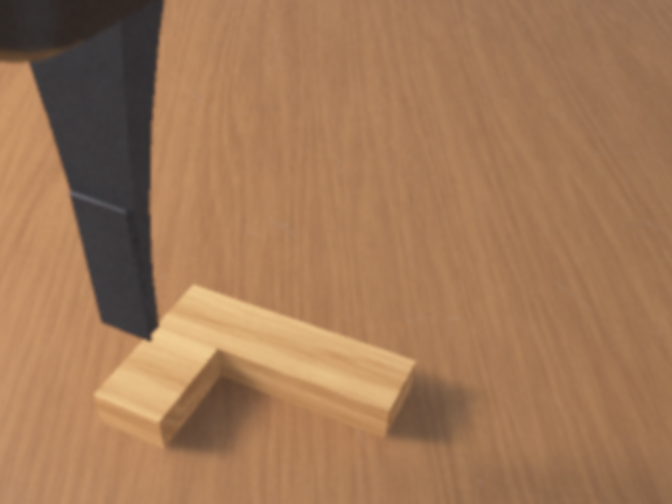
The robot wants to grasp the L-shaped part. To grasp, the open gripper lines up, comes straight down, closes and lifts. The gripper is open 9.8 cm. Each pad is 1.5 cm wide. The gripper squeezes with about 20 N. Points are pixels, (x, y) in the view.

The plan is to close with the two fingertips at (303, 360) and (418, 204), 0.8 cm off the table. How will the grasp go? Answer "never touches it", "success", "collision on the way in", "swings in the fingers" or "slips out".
collision on the way in
